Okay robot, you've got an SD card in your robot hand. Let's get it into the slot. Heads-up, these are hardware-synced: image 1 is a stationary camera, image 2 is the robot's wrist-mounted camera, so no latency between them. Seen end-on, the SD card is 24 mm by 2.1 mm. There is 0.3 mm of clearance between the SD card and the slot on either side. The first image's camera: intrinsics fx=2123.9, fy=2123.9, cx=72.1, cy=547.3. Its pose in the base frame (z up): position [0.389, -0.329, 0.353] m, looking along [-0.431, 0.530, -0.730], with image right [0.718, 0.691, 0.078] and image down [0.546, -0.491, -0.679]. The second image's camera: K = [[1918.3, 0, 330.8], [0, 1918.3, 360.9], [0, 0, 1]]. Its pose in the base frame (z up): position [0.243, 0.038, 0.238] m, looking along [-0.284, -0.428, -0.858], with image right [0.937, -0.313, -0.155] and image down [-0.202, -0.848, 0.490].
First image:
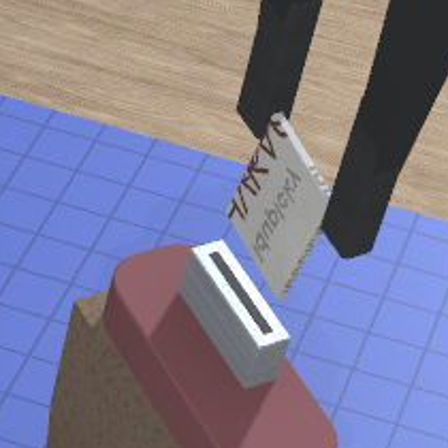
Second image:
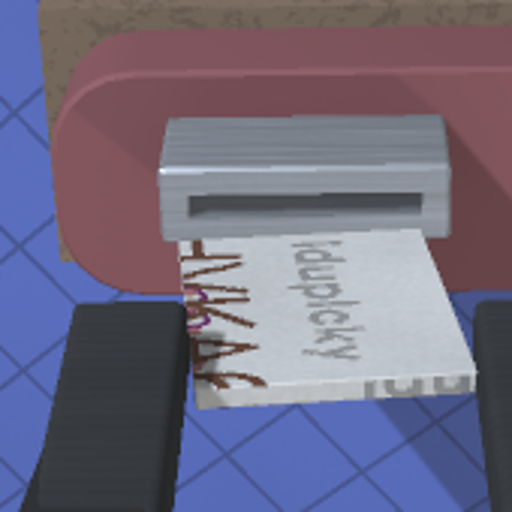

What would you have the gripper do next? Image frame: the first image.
Tilt the SD card's back end 7° left and 3° to the far side, pivoting on its leading end. Shift the SD card 1.0 mm to the near side. Then push it straight in.

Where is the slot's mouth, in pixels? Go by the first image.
(240, 292)

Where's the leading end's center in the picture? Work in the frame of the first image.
(254, 254)

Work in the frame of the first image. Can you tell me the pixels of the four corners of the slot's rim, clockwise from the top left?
(207, 253), (218, 250), (273, 331), (263, 334)

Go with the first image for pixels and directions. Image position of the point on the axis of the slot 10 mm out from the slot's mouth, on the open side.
(250, 261)

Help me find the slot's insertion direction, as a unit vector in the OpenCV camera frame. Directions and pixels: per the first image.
[-0.15, 0.57, 0.81]

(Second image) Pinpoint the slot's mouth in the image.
(305, 205)

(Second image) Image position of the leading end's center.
(300, 243)

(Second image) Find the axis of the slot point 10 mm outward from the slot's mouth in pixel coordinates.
(304, 247)

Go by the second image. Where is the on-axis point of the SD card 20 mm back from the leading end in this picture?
(322, 330)

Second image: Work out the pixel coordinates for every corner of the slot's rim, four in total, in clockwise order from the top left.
(187, 195), (422, 192), (422, 214), (188, 218)

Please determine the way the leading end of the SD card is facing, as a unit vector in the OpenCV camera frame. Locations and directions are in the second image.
[-0.11, -0.44, 0.89]

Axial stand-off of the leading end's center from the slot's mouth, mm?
11.2 mm

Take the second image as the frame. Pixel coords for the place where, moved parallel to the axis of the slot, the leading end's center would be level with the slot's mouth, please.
(301, 196)

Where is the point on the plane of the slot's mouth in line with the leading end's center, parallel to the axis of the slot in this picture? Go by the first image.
(243, 289)

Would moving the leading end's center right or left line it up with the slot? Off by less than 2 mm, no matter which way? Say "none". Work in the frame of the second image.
none
